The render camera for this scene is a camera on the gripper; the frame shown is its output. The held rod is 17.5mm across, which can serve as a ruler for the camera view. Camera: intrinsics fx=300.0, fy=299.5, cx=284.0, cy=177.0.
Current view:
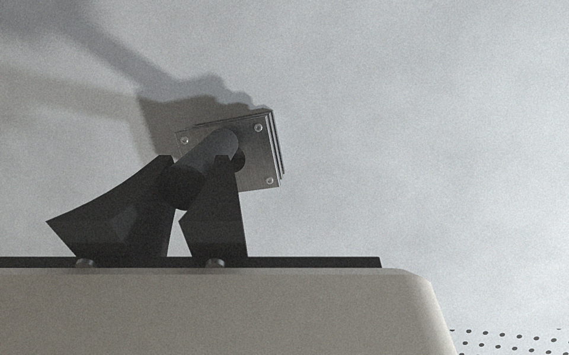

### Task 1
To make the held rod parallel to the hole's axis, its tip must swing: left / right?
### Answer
Right

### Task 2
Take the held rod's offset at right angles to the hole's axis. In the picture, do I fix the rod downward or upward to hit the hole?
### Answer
Fix it downward in the picture.

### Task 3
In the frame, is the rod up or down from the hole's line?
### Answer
It's up from the line in the frame.

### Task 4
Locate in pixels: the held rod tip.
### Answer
(223, 143)

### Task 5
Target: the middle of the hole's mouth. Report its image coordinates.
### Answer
(230, 158)

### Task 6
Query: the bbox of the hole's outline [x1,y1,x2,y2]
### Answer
[216, 144, 245, 172]

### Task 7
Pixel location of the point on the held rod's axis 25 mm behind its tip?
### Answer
(213, 154)

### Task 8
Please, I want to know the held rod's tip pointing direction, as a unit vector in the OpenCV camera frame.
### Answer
[0.00, -0.33, 0.94]

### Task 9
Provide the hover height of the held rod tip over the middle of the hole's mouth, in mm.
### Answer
6.9

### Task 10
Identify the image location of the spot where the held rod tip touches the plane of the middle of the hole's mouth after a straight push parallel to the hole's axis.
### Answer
(226, 140)
